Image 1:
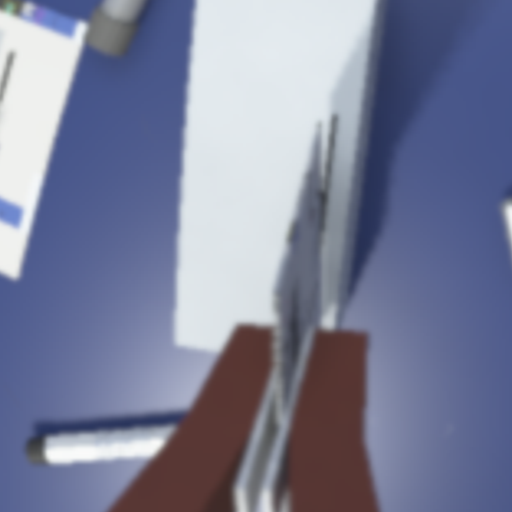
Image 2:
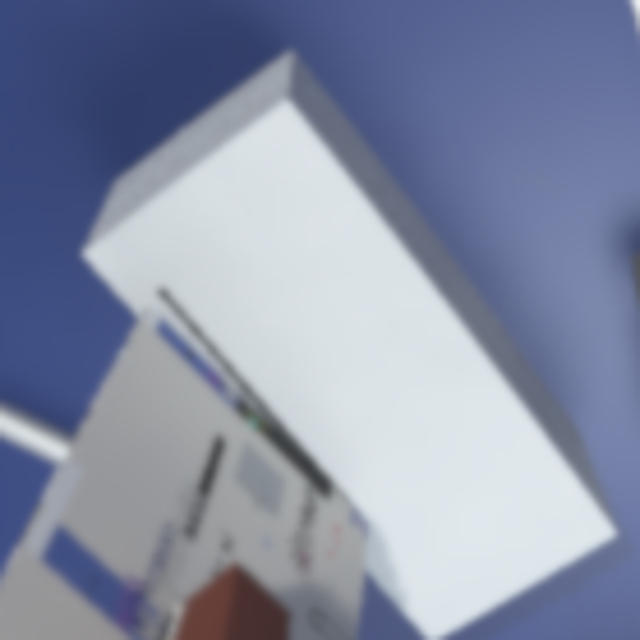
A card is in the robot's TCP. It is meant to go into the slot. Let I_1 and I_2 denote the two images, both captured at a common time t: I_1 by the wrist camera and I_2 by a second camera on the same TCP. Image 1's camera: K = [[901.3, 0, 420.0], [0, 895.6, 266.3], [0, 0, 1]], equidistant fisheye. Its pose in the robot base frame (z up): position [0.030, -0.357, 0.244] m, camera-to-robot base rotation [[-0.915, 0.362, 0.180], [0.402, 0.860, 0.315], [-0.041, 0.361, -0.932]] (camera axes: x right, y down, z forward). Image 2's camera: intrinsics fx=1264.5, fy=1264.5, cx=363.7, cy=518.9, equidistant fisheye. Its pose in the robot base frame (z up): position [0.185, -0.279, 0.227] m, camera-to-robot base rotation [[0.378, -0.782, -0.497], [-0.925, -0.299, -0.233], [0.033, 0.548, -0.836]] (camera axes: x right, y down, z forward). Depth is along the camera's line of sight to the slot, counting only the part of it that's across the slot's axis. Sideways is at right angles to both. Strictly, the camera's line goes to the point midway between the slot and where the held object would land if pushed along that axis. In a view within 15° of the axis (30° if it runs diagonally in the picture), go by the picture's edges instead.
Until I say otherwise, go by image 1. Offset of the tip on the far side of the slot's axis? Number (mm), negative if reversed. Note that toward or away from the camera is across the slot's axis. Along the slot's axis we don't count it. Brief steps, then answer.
Image 1: tip at x=319, y=228, slot at x=321, y=223
Image 2: tip at x=261, y=418, slot at x=262, y=406
Let g be the gap along the axis, d the offset away from image 1's camera, and s the offset to the right in image 1
s ≈ 0.0 mm
In image 1 it looks 1.4 mm out along the axis: 0.35 g + 0.94 d = 1.4
In image 2 it looks 2.0 mm out along the axis: 0.47 g - 0.8 d + 0.37 s = 2.0
Solving: g = 4.2 mm, d = -0.1 mm
=> -0.1
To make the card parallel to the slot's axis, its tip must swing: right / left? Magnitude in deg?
5° right
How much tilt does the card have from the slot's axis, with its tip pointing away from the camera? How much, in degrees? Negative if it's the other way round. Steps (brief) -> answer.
If it were straight, the card would be seen about 21° from end-on
It's seen about 24° from end-on
Its back end leans 24 - 21 = 3° away from the camera, so its tip points towards the camera
=> -3
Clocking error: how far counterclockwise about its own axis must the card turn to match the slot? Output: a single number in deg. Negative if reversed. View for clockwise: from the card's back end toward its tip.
-5
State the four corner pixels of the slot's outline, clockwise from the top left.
x=330, y=117, x=337, y=118, x=314, y=321, x=308, y=320
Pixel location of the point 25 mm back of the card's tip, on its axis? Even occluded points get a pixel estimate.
x=311, y=274
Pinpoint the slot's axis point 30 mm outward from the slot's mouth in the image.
x=301, y=267
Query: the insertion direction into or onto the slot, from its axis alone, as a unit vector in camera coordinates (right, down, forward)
[0.04, -0.36, 0.93]
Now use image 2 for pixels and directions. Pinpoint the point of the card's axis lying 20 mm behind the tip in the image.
x=243, y=480
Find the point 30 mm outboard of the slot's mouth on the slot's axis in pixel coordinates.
x=255, y=501
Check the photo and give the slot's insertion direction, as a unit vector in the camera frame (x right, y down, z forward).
[-0.03, -0.55, 0.84]
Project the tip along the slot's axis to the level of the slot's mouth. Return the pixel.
x=262, y=407
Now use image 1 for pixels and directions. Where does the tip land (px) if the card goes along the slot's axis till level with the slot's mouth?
x=322, y=223
